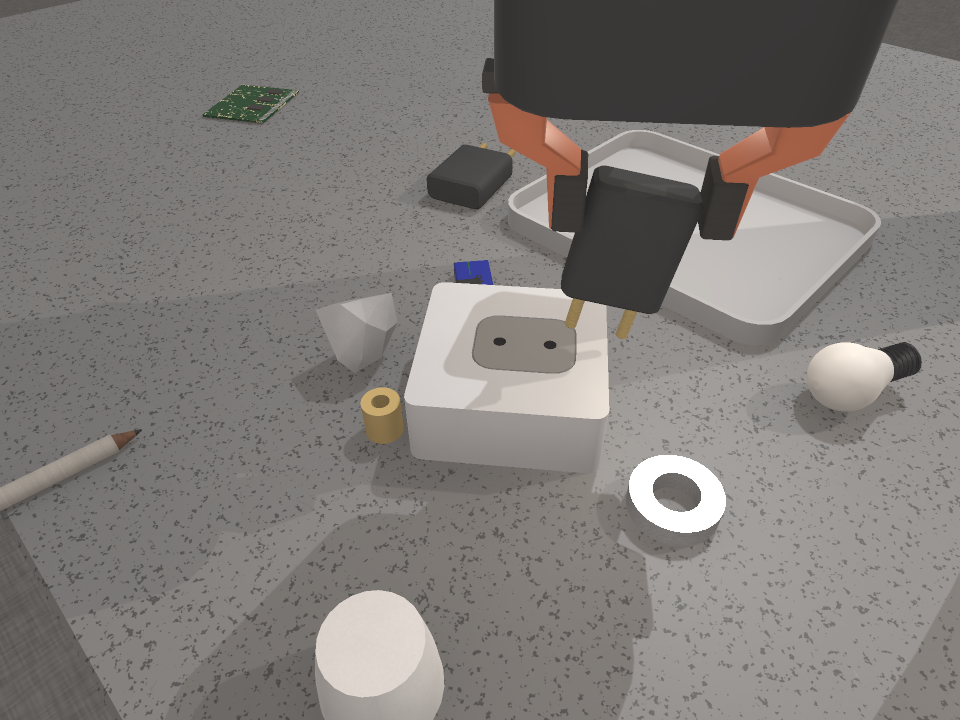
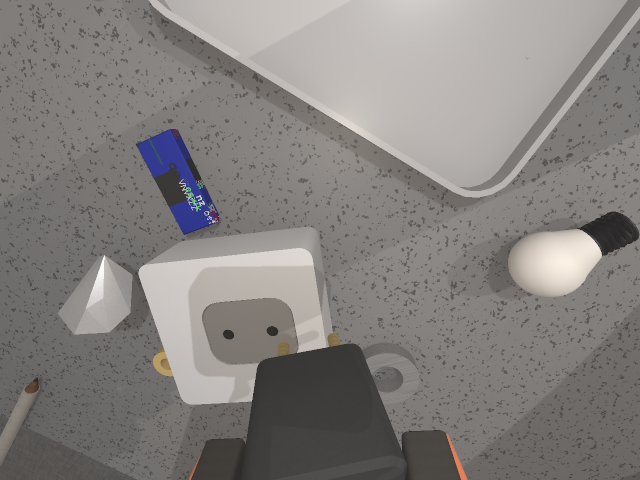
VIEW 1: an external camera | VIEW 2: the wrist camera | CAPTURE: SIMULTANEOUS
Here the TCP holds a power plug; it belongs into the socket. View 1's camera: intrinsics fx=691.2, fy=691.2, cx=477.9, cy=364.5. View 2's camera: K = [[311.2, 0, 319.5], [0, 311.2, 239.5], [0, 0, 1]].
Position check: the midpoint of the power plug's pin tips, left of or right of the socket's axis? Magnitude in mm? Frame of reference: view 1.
right, 25 mm
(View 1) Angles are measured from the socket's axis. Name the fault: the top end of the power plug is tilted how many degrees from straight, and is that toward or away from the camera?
3.3 degrees away from the camera
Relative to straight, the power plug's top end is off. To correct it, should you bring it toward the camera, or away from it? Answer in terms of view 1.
toward
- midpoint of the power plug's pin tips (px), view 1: [595, 330]
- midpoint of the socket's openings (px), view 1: [524, 343]
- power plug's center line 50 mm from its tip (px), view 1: [640, 209]
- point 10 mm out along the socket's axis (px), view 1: [525, 322]
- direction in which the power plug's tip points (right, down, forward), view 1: [-0.17, 0.74, 0.65]
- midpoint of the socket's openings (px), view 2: [250, 332]
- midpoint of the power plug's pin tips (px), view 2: [308, 341]
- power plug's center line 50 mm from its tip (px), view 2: [322, 464]
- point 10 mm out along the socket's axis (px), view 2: [243, 348]
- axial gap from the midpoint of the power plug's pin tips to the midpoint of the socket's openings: 9 mm
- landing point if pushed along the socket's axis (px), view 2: [310, 328]
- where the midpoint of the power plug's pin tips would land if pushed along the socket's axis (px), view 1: [593, 348]
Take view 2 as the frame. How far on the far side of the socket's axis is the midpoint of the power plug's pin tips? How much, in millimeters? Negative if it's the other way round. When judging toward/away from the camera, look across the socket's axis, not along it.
-11
